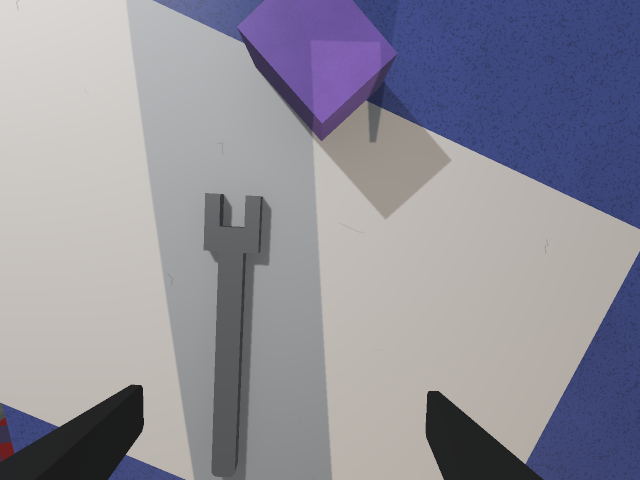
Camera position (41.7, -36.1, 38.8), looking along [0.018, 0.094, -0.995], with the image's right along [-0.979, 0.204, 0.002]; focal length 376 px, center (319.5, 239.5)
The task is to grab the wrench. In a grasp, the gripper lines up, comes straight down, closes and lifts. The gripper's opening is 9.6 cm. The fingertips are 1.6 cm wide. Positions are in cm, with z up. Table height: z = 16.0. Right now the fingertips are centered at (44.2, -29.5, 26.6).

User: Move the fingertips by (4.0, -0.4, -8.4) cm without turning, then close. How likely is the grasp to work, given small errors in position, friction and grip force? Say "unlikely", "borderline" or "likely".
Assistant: unlikely

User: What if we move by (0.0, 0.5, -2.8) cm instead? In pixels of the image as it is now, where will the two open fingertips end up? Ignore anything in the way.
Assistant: (177, 381) and (409, 386)

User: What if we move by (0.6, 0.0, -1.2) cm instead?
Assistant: (143, 391) and (401, 397)
